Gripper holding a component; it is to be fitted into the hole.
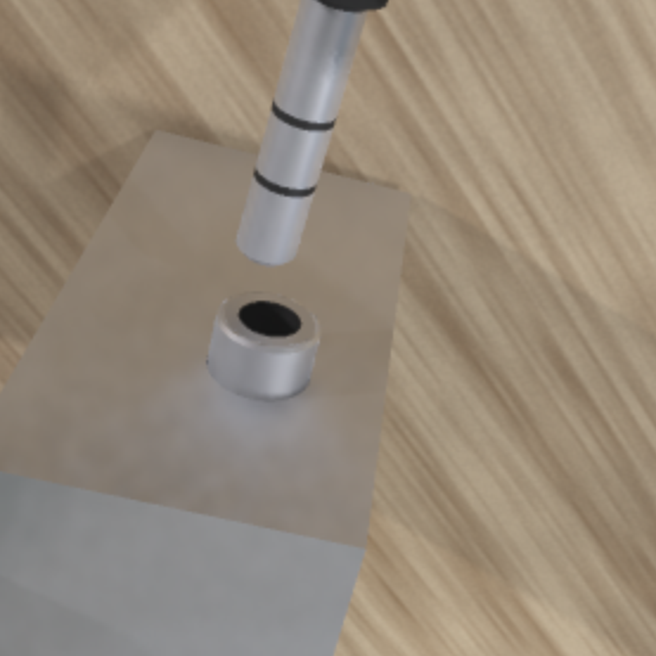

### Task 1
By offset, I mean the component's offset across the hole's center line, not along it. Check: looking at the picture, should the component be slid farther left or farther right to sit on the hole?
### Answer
Farther right
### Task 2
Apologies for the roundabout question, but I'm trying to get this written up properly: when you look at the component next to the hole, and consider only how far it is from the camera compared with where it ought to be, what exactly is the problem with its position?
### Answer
It's too far from the camera
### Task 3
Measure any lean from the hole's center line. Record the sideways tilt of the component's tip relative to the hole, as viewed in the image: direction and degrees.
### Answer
Left, 3°
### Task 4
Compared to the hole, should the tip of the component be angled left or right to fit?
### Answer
Right.
